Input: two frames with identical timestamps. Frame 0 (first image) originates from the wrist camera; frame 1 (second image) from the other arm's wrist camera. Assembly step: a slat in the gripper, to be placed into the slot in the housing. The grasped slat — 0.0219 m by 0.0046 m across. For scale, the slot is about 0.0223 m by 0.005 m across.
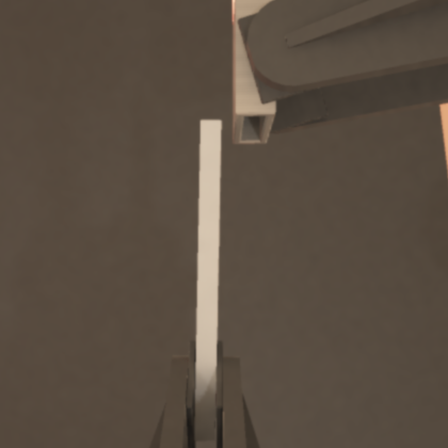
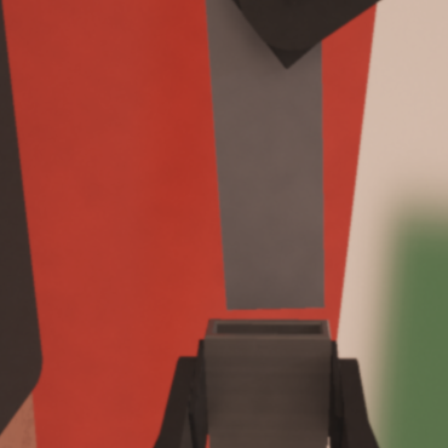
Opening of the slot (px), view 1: [252, 130]
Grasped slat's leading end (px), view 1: [211, 131]
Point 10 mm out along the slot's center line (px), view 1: [252, 170]
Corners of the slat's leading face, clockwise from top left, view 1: [200, 119], [221, 119], [220, 141], [203, 141]
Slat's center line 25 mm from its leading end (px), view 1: [209, 233]
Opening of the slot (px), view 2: [267, 327]
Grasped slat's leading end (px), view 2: [275, 305]
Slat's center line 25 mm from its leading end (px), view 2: [271, 197]
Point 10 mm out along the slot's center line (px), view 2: [267, 283]
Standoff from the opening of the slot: 1 mm
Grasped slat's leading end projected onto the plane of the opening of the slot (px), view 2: [275, 307]
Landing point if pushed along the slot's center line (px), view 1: [211, 129]
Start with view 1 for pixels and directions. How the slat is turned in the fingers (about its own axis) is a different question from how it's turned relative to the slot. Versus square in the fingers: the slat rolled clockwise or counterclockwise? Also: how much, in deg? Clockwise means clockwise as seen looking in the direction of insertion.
0 degrees
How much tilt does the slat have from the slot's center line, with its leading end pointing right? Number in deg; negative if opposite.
1
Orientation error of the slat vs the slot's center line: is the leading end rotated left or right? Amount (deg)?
1 degree right
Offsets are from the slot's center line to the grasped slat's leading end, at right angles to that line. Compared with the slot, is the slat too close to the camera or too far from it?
Too close
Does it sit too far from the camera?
No.
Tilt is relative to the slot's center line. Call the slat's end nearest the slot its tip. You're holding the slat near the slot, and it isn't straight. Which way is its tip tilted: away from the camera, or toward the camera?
toward
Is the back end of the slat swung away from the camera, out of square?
Yes
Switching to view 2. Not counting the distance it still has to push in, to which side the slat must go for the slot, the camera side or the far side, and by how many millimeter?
To the camera side, 10 mm.
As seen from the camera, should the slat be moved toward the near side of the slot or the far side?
near
